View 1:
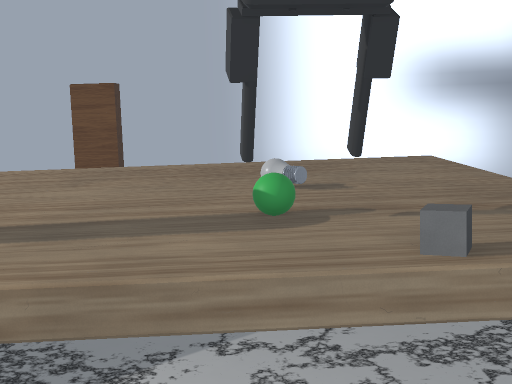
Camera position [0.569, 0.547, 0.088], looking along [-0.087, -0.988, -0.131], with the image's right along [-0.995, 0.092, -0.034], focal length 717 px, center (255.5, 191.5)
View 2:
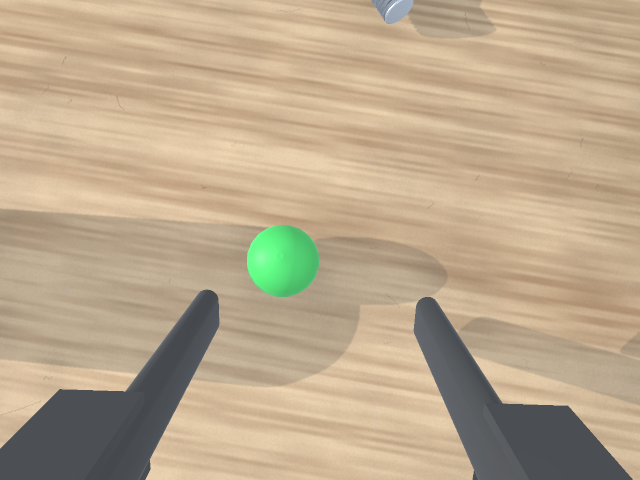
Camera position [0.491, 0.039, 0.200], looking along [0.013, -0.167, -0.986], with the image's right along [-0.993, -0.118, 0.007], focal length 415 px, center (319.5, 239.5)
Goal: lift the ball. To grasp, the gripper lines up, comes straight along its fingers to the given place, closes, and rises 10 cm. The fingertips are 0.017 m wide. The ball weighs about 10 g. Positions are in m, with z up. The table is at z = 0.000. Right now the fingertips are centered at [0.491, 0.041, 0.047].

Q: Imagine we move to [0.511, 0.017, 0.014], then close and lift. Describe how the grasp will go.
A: It's held firmly, and lifts cleanly.

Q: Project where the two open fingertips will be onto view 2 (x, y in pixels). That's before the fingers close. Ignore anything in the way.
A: [202, 253] and [359, 258]

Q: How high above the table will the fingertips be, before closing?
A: 0.014 m

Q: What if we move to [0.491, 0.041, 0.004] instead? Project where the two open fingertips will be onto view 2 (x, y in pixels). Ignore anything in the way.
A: [240, 311] and [393, 316]

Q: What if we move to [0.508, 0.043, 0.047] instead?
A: [173, 311] and [369, 318]

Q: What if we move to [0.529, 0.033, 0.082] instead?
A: [61, 267] and [311, 275]
